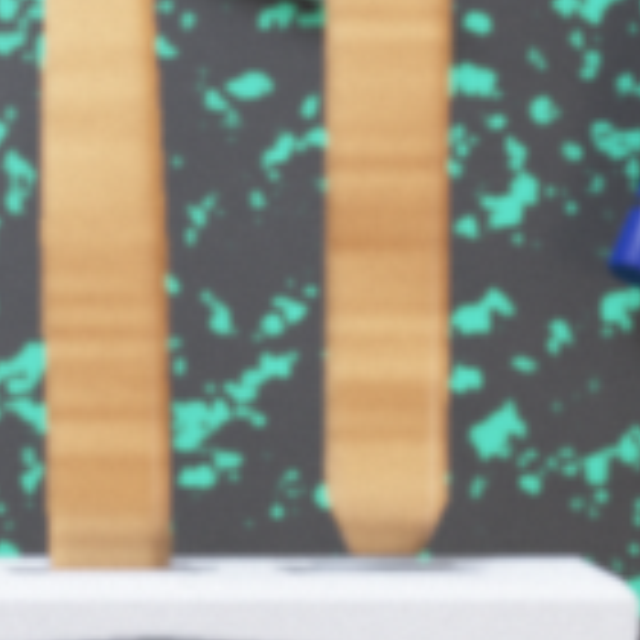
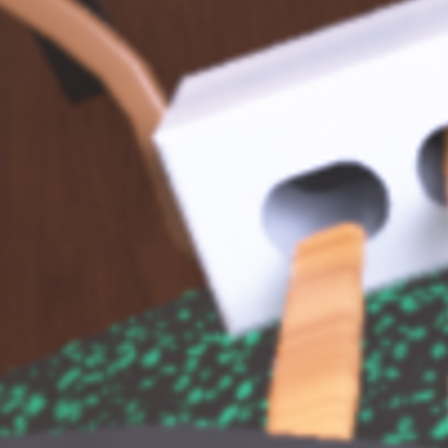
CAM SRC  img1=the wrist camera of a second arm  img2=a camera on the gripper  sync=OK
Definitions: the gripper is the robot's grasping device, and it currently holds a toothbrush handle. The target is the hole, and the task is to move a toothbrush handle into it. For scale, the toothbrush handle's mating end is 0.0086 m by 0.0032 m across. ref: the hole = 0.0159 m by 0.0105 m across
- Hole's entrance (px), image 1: (382,569)
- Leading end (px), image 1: (386,554)
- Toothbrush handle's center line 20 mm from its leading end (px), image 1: (387,270)
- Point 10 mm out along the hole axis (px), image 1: (383,426)
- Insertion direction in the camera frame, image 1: [0.00, 0.99, 0.17]
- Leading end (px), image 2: (330,236)
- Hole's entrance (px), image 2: (325,210)
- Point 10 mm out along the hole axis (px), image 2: (322,231)
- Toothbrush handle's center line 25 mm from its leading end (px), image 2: (324,295)
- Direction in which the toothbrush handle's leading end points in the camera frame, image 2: [0.00, -0.41, 0.91]
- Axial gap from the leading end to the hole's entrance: 0.9 mm
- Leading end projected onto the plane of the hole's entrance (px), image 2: (331,235)
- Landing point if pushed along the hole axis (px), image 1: (386,567)
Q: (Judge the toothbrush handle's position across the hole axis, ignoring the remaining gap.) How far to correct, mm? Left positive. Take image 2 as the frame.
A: 0.7 mm
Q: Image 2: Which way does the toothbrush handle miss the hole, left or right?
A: right
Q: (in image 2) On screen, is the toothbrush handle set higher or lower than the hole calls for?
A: lower
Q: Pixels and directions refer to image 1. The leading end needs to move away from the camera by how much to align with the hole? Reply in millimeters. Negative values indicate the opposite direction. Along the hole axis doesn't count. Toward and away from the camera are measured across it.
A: -3.0
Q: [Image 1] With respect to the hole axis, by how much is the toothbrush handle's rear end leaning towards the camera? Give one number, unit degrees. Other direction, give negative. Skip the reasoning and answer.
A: 0
